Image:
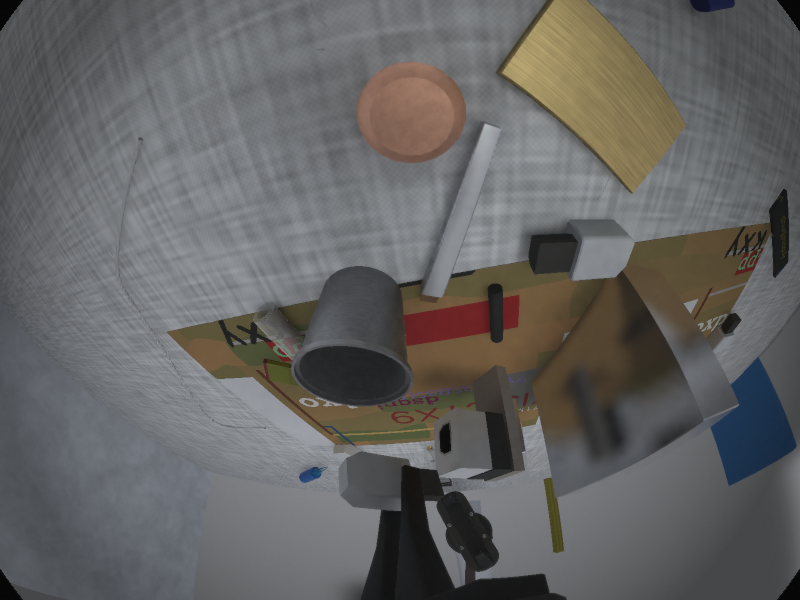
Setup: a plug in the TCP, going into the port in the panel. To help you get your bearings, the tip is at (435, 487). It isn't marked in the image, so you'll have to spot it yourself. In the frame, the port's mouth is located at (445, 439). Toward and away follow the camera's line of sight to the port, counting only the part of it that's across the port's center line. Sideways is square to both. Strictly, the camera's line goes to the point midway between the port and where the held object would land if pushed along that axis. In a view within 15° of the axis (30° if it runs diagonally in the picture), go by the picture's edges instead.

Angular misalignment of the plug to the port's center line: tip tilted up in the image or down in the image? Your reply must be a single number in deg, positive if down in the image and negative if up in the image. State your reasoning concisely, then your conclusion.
Tip at (435, 487)
30 mm back along its center line: (376, 481)
If it were straight, that would be at (374, 482)
The difference has a component of 1.2 px up in the image
At about 2.26 px/mm, that's 1.2 / 2.26 = 0.5 mm
Its rear end leans asin(0.5 / 30) = 1° that way, so its tip points down in the image
=> 1

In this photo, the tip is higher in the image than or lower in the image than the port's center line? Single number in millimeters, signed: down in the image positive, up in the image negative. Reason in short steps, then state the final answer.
Tip at (435, 487), port at (445, 439)
Gap along the axis ≈ 6.1 mm
Pushed straight in, it lands at (447, 487)
Its miss has a component of 48.3 px down in the image
Scale that way ≈ 1.99 px/mm
Offset = 48.3 / 1.99 = 24.3 mm
=> 24.3

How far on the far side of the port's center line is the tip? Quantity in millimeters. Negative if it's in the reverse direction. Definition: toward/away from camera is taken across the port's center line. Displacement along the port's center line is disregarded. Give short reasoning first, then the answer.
Tip at (435, 487), port at (445, 439)
Gap along the axis ≈ 6.1 mm
Pushed straight in, it lands at (447, 487)
Its miss has a component of 7.4 px closer to the camera
Scale that way ≈ 1.12 px/mm
Offset = 7.4 / 1.12 = 6.6 mm
=> -6.6

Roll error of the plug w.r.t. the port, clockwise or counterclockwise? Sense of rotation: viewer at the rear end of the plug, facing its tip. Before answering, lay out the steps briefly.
Across its tip, its midline runs from (432, 474) to (439, 500)
Matched to the port, that would run from (435, 472) to (436, 502)
So it's rolled about 20° counterclockwise
=> Counterclockwise

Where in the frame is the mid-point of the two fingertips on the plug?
(401, 477)

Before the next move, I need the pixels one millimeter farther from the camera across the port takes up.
1.1

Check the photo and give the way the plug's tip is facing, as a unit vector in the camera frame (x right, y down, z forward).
[0.87, 0.35, 0.34]

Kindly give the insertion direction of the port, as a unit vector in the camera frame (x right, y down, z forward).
[0.90, 0.31, 0.30]

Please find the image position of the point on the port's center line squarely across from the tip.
(434, 437)
